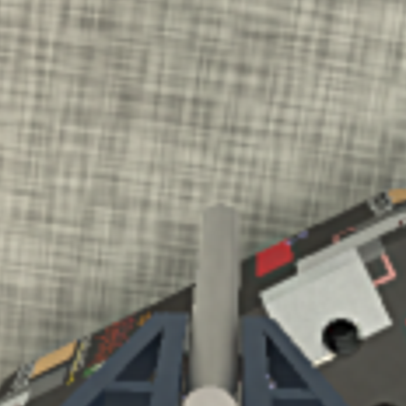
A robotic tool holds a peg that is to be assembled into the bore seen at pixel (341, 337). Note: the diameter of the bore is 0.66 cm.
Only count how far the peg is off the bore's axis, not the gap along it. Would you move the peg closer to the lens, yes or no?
No

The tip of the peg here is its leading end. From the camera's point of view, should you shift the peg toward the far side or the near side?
The far side

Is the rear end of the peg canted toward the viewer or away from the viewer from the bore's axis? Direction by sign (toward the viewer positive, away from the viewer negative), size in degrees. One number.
-5.7

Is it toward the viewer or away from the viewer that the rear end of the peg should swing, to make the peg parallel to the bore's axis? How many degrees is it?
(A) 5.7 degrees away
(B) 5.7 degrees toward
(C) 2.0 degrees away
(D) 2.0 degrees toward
B

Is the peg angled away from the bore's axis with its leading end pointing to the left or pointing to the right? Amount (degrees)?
right, 1.4 degrees
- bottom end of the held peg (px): (220, 221)
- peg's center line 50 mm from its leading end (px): (212, 360)
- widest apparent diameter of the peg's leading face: 38 px
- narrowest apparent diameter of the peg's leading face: 35 px
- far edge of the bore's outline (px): (342, 355)
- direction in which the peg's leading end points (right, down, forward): [0.02, -0.40, 0.92]
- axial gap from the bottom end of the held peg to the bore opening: 0.5 mm
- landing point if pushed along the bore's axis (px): (220, 220)
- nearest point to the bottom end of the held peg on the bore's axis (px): (341, 338)
